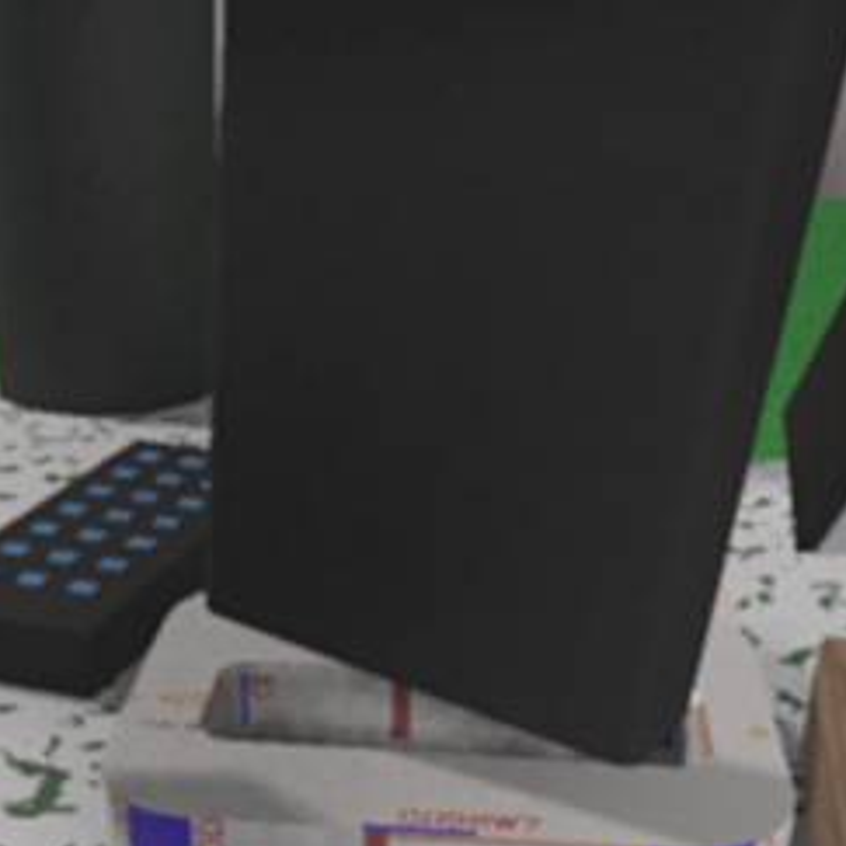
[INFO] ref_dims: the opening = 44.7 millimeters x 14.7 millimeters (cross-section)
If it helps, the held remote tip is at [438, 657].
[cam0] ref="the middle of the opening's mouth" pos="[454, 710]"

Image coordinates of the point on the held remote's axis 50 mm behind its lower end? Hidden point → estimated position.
[521, 29]
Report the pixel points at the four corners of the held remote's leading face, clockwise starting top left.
[195, 609], [278, 560], [695, 707], [634, 774]
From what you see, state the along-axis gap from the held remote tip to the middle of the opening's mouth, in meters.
0.0069 m
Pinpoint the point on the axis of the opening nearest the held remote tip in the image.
[458, 643]
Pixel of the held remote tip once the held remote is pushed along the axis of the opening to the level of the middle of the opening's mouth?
[435, 725]
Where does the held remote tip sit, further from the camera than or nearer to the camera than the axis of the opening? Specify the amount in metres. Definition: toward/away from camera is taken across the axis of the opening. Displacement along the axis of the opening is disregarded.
Nearer, 0.0030 m
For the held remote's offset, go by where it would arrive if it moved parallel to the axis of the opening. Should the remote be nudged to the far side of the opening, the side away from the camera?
Yes
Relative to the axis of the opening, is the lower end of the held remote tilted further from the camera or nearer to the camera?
Further
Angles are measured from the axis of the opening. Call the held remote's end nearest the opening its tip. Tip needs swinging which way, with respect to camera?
Toward the camera.
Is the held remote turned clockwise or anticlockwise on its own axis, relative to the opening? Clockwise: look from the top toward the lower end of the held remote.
Clockwise
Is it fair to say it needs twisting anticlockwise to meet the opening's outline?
Yes
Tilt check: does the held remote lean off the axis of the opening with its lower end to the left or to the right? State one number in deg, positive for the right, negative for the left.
-4
